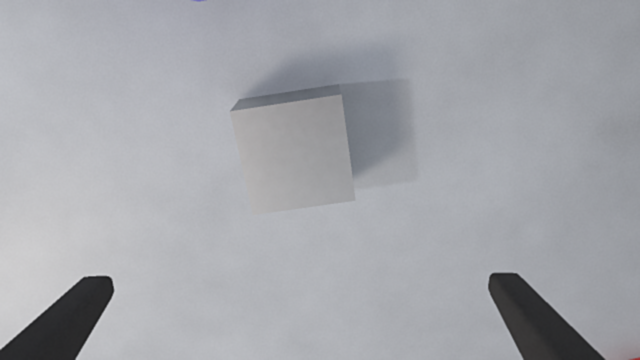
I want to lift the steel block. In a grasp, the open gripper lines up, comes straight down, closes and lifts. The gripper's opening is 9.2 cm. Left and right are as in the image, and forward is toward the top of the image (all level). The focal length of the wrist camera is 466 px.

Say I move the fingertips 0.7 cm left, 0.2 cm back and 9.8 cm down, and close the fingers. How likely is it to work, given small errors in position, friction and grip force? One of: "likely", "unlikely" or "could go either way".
could go either way

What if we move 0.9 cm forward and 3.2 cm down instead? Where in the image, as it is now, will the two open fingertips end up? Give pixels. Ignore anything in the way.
[152, 200] and [455, 198]

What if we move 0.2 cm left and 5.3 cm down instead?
[169, 198] and [431, 196]

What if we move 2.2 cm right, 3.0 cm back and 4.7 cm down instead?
[240, 282] and [493, 280]
